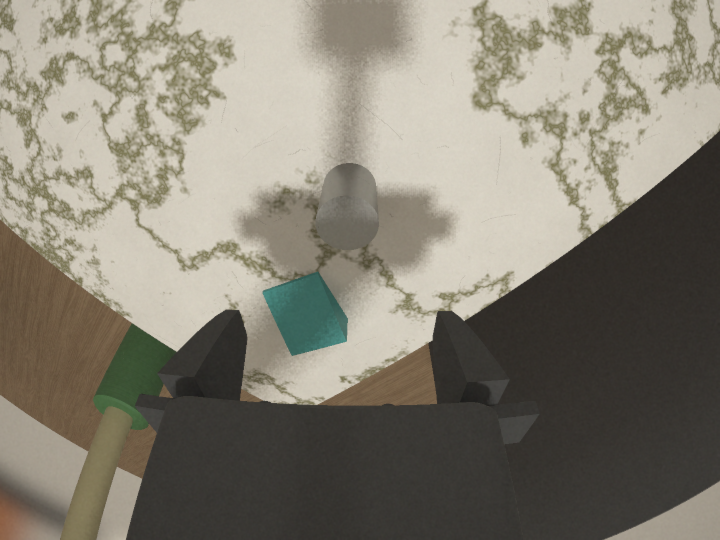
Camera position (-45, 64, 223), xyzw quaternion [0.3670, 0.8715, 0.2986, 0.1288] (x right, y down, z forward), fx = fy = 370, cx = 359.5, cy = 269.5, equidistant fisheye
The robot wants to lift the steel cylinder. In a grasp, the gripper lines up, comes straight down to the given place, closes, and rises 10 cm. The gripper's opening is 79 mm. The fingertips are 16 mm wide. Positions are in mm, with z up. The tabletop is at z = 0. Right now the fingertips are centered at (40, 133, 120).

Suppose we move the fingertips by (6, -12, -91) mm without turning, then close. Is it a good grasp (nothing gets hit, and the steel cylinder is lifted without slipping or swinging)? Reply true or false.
true

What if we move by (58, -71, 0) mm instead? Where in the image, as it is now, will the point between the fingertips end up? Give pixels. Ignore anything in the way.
(133, 305)

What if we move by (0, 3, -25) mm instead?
(345, 288)

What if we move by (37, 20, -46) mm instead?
(324, 316)

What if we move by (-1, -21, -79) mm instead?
(317, 200)
